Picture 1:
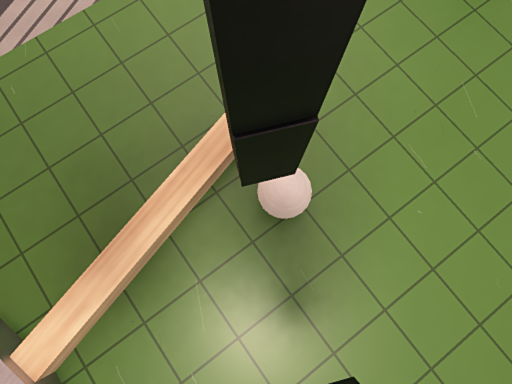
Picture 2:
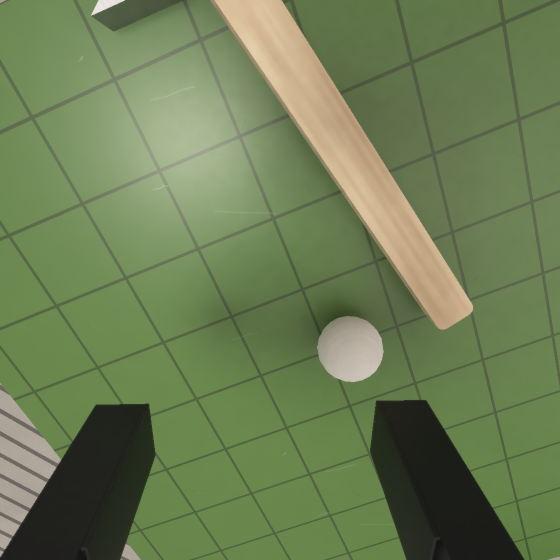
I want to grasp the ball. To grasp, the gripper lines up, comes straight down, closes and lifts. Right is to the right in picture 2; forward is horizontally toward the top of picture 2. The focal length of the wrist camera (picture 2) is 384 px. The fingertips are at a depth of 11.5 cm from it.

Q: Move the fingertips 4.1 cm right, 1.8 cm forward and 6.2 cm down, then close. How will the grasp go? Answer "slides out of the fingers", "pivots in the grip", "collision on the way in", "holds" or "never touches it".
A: never touches it
